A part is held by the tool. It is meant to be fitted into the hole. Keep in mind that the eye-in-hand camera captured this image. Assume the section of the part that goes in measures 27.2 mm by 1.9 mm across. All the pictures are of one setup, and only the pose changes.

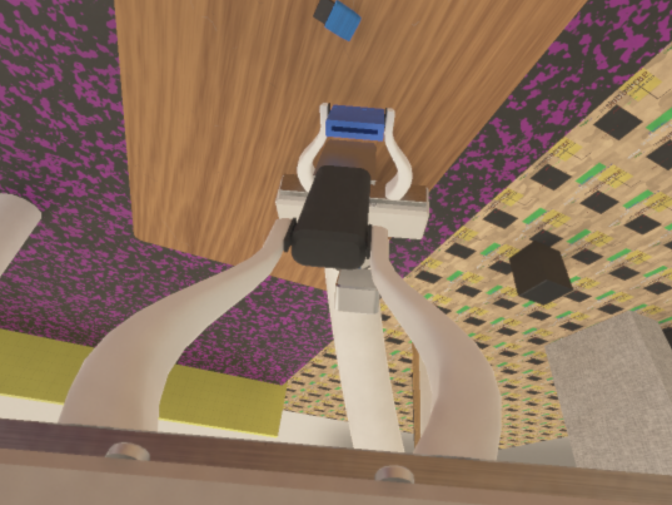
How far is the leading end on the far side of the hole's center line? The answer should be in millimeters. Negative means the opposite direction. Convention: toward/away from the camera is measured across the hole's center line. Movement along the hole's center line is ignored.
0

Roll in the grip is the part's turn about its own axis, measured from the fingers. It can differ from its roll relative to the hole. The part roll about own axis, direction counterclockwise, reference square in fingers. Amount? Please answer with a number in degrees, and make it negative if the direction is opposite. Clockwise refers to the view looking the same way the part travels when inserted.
0

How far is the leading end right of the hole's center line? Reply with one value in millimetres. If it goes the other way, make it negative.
0

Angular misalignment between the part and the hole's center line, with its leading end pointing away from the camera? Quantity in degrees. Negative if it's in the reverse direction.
0

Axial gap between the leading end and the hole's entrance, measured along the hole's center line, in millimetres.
Hard to tell from this far: about 14 to 38 mm. A closer look would help.

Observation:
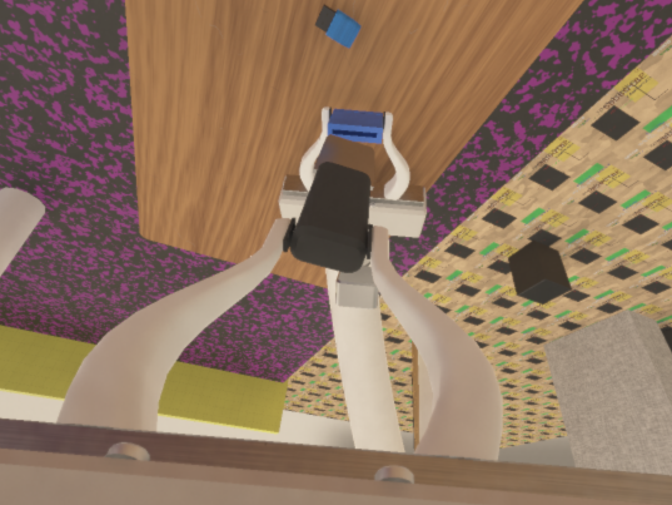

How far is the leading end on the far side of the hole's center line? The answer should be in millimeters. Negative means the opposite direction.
-5

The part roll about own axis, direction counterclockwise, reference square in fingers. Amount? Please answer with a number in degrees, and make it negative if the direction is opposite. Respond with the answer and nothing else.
-13

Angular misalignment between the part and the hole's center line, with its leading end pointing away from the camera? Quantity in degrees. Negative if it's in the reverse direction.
0

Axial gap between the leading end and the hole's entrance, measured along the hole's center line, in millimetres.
Hard to tell from this far: about 24 to 50 mm. A closer look would help.

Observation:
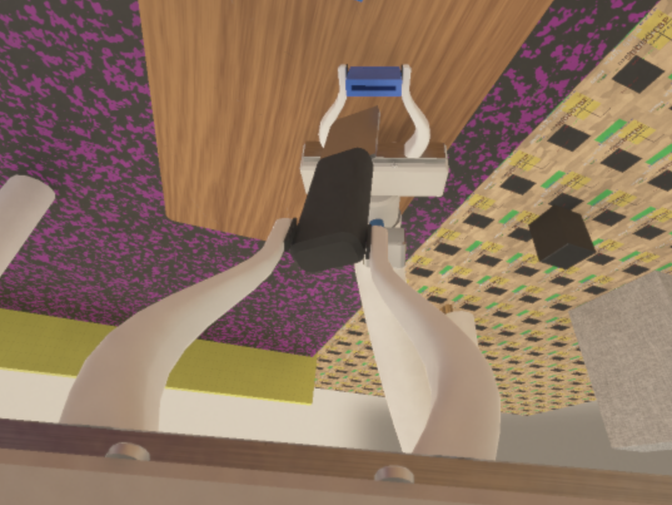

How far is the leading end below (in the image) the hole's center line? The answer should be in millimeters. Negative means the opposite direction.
2

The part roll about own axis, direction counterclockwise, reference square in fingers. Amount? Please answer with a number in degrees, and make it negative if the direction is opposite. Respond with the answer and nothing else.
25

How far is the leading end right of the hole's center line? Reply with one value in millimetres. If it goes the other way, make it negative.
-8

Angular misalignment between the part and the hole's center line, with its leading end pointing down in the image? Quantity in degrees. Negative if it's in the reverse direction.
-6

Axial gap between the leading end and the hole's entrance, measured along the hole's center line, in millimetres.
Hard to tell when looking along the axis: about 39 to 64 mm. A side view would settle it.

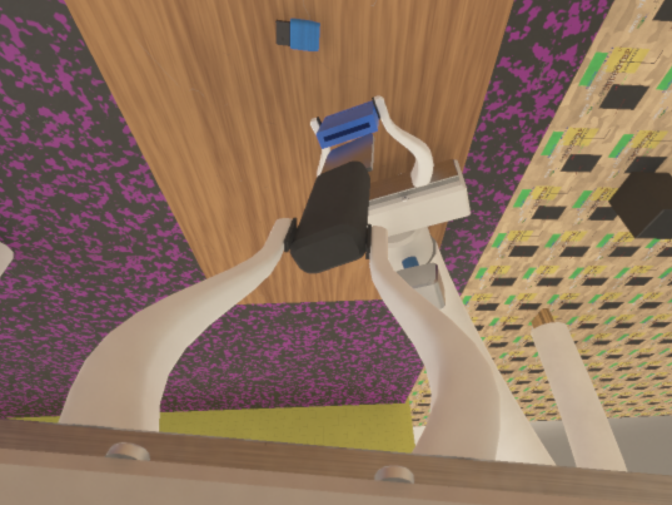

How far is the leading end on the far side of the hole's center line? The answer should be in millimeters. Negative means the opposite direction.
1

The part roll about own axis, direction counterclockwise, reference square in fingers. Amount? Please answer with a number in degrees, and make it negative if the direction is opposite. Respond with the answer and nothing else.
28

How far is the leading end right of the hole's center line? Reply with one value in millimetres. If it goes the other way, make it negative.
4

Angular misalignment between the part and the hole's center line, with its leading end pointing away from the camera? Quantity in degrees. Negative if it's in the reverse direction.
0
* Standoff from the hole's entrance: 12 mm

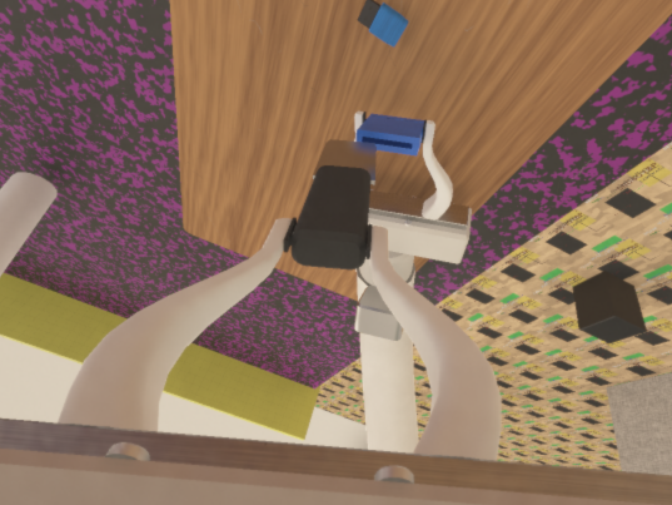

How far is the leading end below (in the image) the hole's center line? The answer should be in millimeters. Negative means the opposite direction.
0

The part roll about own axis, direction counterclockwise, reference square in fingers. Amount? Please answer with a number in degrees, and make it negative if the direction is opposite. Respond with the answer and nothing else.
0

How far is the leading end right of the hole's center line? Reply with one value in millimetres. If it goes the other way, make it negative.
-19

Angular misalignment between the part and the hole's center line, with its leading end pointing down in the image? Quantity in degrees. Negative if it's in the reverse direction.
-1
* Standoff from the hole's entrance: 5 mm

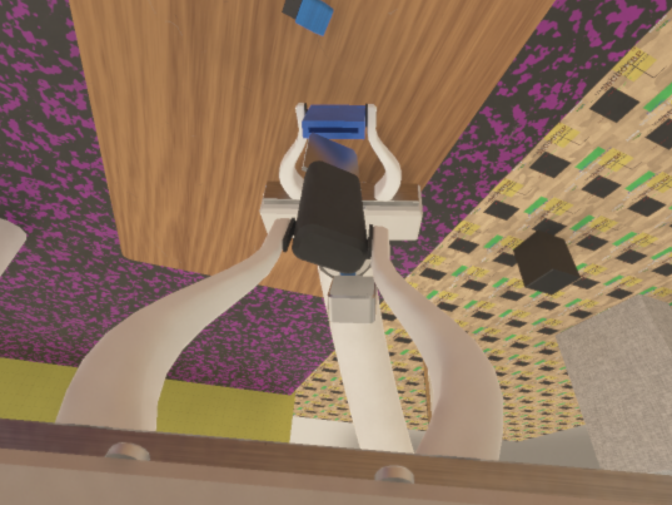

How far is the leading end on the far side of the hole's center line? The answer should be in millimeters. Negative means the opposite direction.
4

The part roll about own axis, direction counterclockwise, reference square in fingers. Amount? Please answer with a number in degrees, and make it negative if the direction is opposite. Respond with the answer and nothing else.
-21

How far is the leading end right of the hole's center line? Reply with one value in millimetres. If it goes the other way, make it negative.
2
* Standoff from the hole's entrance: 6 mm

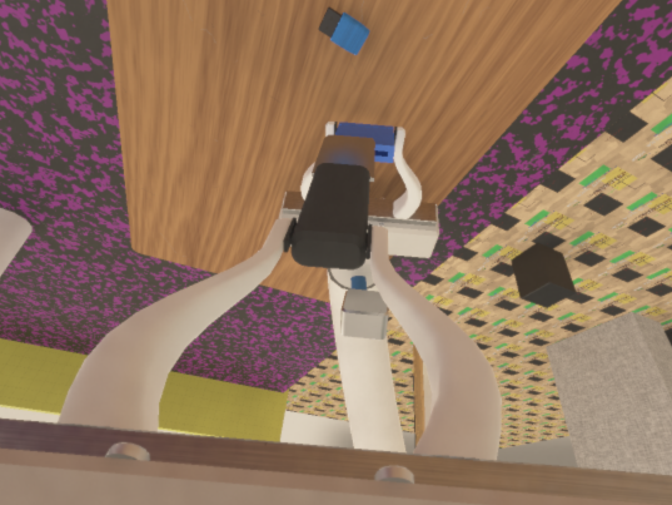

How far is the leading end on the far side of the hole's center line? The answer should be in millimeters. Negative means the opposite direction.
-8

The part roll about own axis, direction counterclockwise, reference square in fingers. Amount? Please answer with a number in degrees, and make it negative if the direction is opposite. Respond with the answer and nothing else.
0

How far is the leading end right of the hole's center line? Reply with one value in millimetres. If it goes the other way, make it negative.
-8

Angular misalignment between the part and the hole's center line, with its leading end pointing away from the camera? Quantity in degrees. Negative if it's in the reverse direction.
-1
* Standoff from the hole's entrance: 2 mm

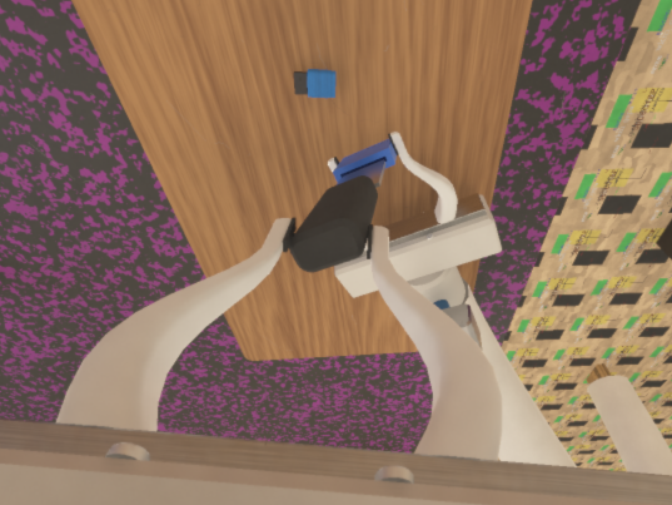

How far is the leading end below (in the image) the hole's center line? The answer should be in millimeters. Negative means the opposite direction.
0

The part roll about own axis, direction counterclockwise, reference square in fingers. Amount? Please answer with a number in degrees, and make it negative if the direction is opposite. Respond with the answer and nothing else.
28

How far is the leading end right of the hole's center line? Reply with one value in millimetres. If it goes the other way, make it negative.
0

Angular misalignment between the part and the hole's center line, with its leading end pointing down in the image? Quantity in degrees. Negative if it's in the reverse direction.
0

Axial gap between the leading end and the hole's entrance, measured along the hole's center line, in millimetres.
Hard to tell when looking along the axis: about 0 to 15 mm. A side view would settle it.
